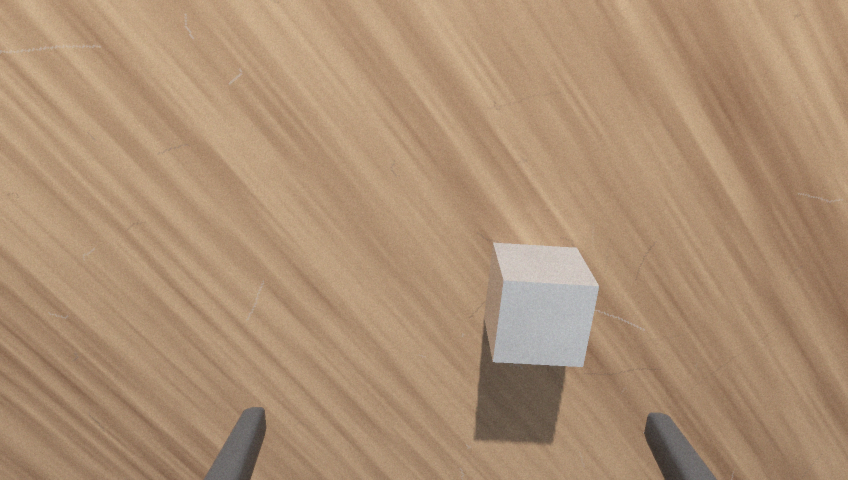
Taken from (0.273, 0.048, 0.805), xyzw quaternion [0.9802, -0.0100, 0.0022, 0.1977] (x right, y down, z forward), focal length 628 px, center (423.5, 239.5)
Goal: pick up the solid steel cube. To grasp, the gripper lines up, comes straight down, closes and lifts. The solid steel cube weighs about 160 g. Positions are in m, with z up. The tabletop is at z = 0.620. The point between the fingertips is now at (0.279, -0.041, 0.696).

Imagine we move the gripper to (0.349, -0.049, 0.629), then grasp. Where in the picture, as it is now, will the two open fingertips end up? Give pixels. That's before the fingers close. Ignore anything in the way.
(537, 299) and (792, 303)

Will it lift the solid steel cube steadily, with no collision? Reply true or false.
false

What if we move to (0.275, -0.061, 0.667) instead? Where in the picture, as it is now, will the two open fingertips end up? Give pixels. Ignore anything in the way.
(284, 409) and (586, 414)

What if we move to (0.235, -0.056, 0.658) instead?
(146, 377) and (439, 381)
